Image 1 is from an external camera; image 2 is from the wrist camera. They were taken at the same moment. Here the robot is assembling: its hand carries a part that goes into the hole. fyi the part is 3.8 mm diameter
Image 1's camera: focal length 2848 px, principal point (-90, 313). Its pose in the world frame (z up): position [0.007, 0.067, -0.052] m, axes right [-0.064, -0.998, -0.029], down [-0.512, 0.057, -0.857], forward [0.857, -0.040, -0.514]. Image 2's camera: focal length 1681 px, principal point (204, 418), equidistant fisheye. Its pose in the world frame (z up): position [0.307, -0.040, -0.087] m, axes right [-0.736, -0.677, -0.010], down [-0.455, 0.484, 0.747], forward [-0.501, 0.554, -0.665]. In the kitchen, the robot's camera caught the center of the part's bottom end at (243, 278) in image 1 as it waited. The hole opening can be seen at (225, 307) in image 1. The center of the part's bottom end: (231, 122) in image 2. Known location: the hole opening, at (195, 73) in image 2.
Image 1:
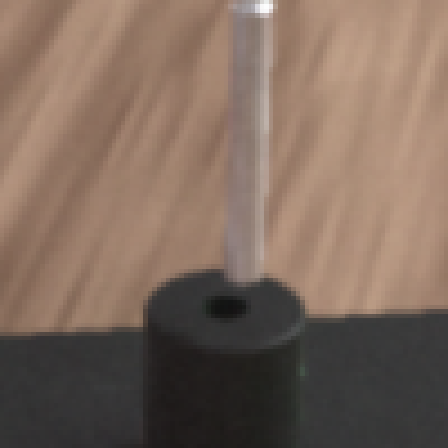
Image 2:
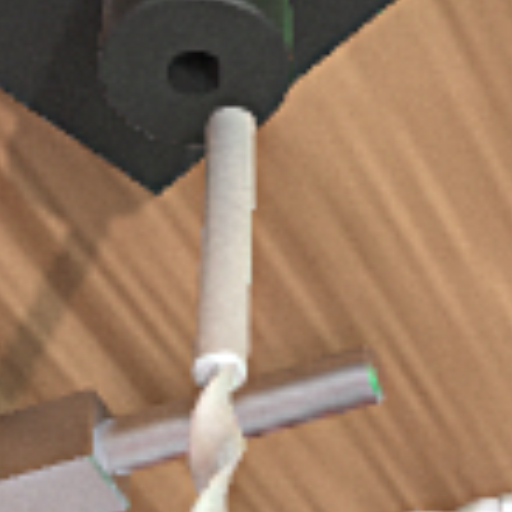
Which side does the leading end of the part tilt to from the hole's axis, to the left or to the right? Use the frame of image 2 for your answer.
Right
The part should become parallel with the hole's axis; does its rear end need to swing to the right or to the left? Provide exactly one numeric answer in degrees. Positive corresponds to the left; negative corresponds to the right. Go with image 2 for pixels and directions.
-1.8
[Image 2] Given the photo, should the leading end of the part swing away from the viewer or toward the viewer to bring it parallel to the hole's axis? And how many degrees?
1.9 deg toward
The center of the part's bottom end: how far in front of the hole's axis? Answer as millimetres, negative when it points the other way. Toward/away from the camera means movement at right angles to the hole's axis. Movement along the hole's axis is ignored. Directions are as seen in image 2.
-1.2
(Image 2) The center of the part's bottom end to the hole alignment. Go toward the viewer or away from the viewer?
Toward
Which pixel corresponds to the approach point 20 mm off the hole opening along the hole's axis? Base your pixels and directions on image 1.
(230, 130)
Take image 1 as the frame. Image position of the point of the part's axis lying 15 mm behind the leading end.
(247, 140)
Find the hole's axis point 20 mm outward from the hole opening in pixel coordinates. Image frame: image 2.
(191, 232)
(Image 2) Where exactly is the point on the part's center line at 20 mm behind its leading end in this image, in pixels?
(223, 285)
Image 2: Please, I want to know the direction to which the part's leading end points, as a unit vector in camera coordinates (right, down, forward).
[0.04, -0.72, 0.69]
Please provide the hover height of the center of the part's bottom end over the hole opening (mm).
5.1
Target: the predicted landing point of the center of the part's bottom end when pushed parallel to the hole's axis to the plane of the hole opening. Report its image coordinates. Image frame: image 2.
(231, 85)
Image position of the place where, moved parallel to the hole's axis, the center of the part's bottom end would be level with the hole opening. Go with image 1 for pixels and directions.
(241, 322)
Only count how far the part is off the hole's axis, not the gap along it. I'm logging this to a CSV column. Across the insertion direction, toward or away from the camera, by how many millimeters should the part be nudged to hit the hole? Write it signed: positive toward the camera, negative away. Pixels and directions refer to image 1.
-2.8
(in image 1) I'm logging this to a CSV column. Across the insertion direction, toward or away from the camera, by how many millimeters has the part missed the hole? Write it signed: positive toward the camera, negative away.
2.8
